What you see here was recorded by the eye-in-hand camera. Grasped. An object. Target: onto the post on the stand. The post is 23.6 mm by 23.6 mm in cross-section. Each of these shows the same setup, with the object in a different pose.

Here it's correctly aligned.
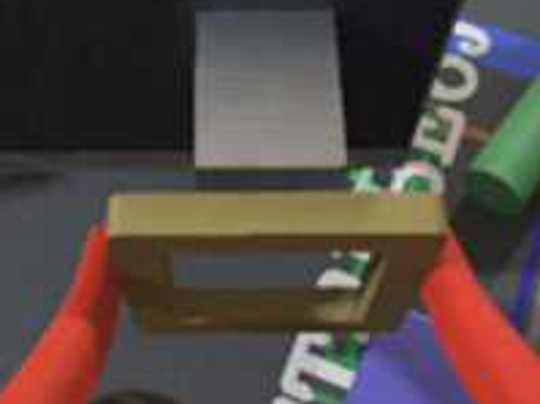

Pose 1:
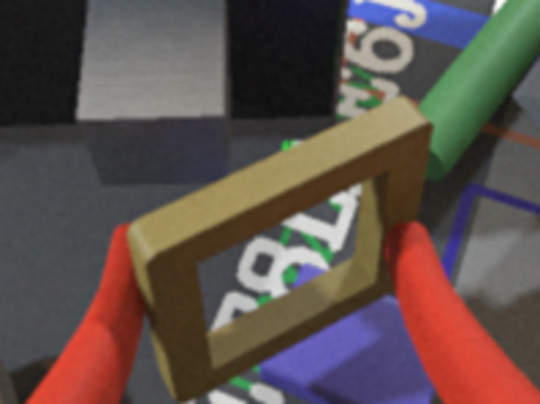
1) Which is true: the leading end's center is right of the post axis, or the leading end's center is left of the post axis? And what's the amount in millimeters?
19.5 mm right

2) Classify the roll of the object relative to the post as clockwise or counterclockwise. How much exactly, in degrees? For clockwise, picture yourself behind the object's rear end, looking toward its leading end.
2° clockwise

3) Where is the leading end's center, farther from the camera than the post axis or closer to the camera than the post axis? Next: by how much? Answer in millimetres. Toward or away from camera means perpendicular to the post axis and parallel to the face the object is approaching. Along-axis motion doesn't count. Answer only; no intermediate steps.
1.2 mm farther
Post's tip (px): (158, 153)
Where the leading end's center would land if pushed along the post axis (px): (272, 156)

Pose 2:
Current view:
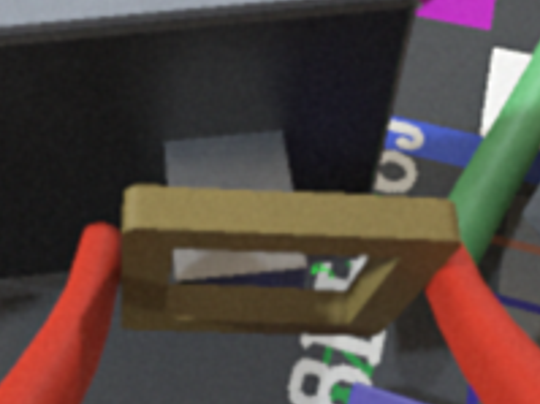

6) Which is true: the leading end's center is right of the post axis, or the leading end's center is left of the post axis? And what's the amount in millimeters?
6.0 mm right

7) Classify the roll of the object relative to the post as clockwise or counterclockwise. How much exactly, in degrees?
7° clockwise

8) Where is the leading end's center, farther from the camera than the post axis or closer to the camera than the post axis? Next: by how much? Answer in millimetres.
27.8 mm closer
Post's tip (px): (241, 301)
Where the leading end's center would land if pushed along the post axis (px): (265, 226)

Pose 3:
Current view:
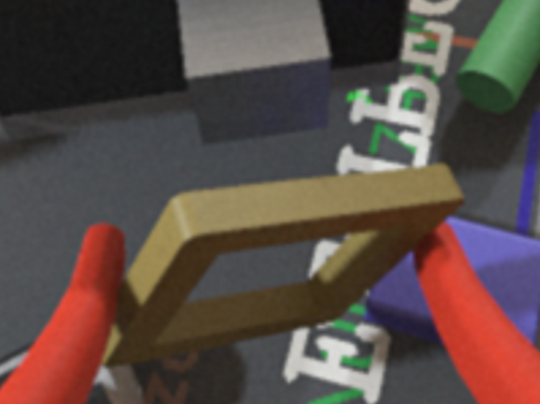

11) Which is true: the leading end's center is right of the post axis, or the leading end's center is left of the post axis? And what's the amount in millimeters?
3.5 mm left

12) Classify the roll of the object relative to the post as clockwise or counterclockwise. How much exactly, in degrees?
26° clockwise

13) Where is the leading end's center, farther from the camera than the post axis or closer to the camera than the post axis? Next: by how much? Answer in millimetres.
2.6 mm farther
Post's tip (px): (261, 104)
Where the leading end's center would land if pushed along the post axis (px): (243, 114)

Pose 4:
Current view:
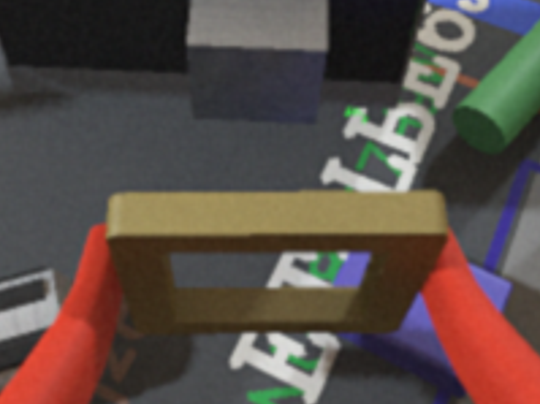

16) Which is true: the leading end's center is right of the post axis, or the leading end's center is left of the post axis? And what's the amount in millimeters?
3.8 mm right

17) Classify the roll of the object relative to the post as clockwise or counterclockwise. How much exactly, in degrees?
0°

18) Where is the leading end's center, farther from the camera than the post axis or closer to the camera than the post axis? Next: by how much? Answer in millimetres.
1.5 mm farther
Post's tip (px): (255, 86)
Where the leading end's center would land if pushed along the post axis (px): (275, 92)

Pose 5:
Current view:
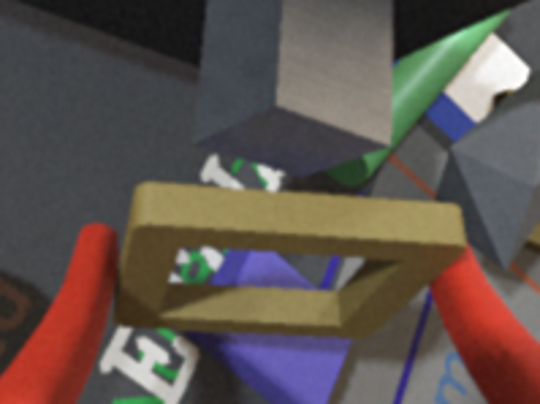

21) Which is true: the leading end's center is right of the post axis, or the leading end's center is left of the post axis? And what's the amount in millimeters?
2.3 mm left

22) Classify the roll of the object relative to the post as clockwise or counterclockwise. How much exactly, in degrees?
25° counterclockwise

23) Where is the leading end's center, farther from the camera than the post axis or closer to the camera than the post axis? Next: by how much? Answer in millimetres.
2.0 mm farther
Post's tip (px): (289, 145)
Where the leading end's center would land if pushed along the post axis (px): (275, 148)
